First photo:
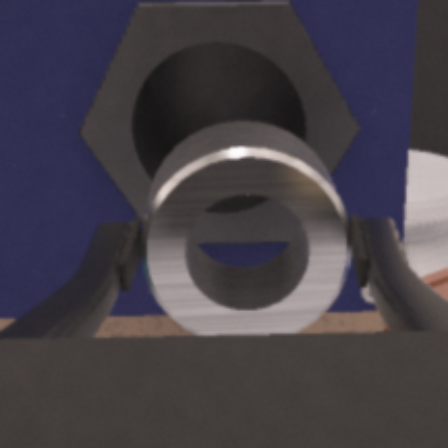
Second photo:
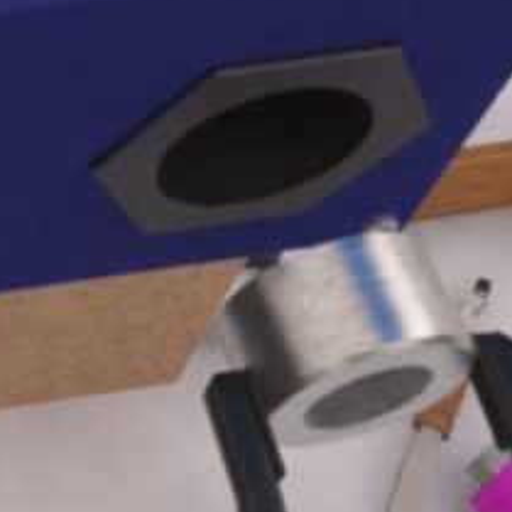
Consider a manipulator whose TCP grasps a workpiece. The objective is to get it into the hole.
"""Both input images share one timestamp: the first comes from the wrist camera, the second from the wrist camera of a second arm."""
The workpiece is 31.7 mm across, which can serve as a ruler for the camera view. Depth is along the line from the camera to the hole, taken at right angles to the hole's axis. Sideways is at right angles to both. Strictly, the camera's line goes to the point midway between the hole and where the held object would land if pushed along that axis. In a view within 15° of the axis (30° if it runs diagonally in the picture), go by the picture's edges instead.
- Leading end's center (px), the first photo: (243, 215)
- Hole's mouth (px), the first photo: (219, 131)
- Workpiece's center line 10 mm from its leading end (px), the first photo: (245, 236)
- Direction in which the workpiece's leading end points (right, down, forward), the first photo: [-0.09, -0.43, 0.90]
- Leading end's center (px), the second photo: (319, 293)
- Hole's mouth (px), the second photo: (263, 149)
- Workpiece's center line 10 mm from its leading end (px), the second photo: (346, 353)
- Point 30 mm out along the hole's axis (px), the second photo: (330, 334)
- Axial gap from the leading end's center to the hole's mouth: 20.0 mm
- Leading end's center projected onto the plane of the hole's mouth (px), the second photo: (276, 175)
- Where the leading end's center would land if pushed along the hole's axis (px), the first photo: (245, 175)

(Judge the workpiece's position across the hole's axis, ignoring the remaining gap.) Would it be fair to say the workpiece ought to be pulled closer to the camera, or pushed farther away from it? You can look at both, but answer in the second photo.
pulled

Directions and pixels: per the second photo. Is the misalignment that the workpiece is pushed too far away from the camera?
Yes

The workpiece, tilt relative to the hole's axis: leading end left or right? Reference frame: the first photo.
Left

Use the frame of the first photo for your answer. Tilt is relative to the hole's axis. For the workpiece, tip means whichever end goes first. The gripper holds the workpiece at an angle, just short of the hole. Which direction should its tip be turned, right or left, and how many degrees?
Right, 3 degrees

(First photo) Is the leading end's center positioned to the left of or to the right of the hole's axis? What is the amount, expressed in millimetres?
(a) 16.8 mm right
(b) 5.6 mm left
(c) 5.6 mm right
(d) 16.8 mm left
c

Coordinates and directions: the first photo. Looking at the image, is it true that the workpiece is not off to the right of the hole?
No
